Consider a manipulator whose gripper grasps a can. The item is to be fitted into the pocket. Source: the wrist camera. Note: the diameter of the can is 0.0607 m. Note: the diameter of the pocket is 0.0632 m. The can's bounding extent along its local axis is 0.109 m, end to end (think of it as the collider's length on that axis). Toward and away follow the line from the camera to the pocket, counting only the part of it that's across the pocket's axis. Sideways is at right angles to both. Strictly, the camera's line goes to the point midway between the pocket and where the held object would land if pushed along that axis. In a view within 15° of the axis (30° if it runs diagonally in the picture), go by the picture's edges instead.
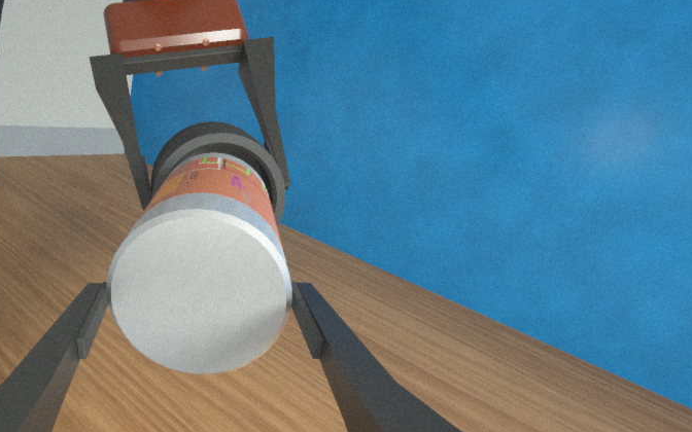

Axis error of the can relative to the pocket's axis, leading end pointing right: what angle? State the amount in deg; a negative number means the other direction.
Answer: 8
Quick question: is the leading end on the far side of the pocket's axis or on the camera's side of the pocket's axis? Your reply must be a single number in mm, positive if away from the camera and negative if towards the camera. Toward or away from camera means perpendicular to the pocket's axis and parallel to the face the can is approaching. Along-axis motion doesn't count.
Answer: -2.1
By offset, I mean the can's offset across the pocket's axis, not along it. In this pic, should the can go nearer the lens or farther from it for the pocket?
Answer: Farther
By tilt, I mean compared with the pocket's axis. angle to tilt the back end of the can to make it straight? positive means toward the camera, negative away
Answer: -4°
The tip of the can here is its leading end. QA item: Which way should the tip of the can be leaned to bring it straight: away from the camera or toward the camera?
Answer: The tip should be leaned 4° toward the camera.
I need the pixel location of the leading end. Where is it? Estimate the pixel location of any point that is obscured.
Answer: (213, 208)
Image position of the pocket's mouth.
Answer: (219, 202)
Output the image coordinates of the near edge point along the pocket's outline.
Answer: (198, 151)
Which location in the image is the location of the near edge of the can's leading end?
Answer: (193, 160)
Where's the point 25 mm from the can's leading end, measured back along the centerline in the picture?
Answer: (211, 222)
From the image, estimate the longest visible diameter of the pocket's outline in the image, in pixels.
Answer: 110
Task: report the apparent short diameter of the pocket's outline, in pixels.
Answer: 105
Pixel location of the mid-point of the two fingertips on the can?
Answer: (199, 289)
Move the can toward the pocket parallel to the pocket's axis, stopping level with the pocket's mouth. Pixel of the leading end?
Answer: (211, 202)
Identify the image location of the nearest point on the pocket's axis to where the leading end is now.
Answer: (222, 209)
